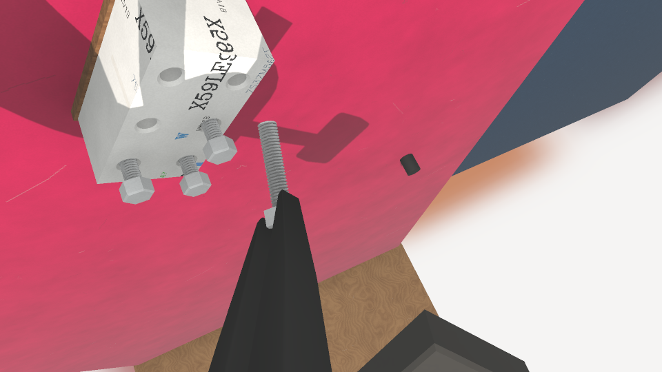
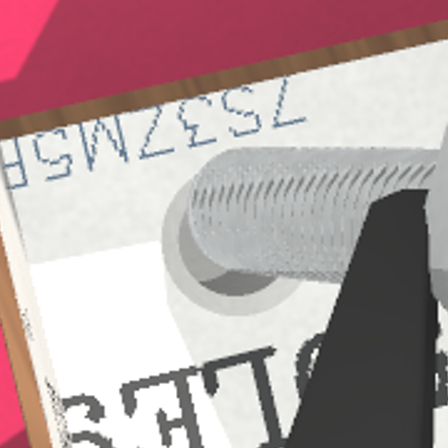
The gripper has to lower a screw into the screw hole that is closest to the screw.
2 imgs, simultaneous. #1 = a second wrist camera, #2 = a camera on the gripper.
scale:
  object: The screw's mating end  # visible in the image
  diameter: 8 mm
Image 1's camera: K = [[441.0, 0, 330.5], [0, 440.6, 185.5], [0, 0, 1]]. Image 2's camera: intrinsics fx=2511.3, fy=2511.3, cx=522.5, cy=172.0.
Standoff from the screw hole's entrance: 23.3 mm
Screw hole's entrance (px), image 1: (238, 82)
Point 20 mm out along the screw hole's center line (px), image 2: (281, 248)
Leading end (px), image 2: (243, 209)
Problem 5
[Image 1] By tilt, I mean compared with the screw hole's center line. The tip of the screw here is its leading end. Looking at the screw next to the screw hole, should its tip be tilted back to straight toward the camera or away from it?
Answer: Its tip should be tilted back away from the camera.
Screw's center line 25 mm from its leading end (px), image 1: (277, 182)
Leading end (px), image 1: (267, 123)
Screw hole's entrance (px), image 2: (238, 239)
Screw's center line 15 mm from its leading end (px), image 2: (351, 216)
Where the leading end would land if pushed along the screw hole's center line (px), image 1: (246, 79)
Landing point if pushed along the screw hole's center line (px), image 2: (198, 203)
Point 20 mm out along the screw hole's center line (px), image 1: (255, 120)
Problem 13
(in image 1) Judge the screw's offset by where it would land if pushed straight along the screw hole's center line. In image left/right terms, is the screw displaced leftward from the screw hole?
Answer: No
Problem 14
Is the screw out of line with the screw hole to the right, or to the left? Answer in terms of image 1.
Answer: right
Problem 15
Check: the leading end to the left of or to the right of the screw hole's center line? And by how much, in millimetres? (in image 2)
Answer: Left, 2.9 mm
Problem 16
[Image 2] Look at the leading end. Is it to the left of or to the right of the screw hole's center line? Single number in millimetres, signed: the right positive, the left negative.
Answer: -2.9
